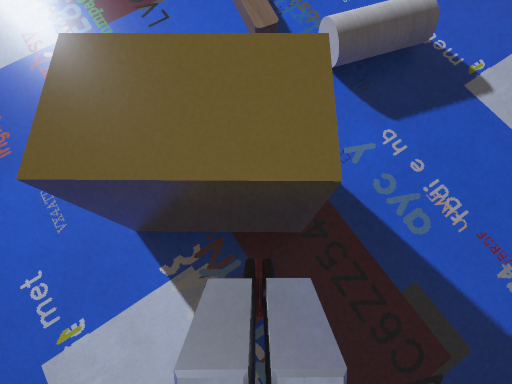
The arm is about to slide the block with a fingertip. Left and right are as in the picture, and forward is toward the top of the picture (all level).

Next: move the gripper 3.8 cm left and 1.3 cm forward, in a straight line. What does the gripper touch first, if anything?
Nothing

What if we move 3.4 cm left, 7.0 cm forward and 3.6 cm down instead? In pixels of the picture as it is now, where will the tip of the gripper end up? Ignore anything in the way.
[207, 167]

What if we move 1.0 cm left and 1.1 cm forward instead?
[237, 252]

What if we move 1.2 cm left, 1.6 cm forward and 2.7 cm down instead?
[238, 248]

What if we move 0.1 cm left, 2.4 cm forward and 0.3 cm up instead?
[257, 222]
